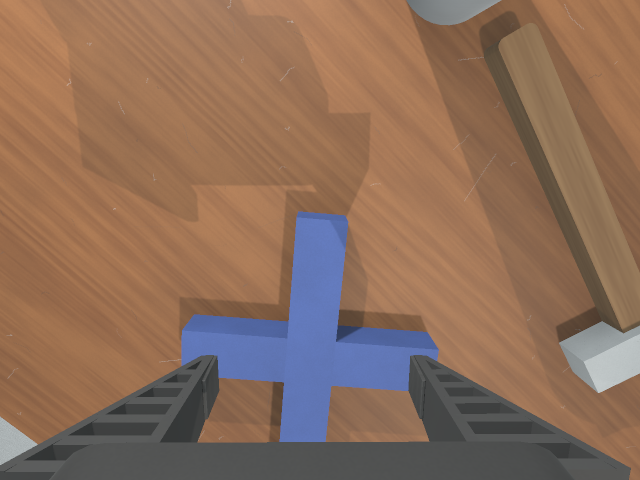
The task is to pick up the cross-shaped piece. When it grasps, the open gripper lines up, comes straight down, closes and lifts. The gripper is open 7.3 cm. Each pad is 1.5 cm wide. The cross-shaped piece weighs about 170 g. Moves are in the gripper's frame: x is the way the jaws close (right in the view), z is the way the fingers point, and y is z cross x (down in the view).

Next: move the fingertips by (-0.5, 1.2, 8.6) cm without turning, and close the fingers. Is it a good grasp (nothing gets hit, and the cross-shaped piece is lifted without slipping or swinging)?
No.

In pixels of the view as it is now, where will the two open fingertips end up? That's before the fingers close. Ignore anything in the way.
(245, 314) and (366, 315)

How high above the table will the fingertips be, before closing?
0.9 cm
